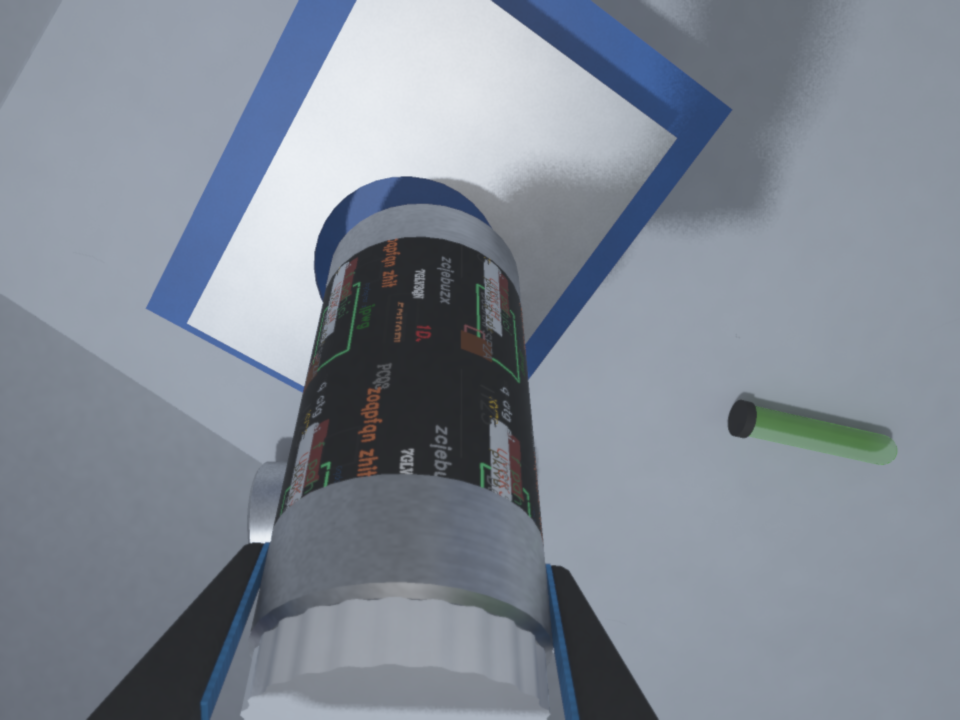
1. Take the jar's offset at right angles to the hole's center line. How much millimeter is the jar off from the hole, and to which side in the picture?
6.4 mm to the right
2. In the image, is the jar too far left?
No
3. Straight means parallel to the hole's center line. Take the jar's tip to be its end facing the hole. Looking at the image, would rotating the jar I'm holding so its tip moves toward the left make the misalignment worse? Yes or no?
Yes
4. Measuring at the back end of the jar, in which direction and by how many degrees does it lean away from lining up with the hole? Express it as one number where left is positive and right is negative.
-4°
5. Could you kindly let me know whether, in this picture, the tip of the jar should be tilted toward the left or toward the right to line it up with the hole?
The tip should be tilted toward the right.
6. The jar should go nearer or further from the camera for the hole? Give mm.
Further, 1.4 mm.
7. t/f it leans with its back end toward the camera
false
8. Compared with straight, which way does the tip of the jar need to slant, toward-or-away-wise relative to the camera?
Away from the camera
